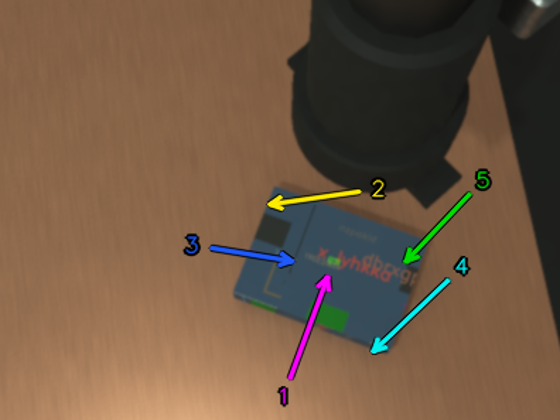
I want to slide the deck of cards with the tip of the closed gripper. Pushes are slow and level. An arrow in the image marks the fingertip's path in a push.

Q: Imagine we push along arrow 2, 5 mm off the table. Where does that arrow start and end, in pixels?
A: From (359, 191) to (269, 204)

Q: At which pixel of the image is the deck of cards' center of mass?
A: (330, 269)

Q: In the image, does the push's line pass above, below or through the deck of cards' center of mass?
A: Above it

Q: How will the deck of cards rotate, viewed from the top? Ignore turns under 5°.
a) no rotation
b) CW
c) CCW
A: c
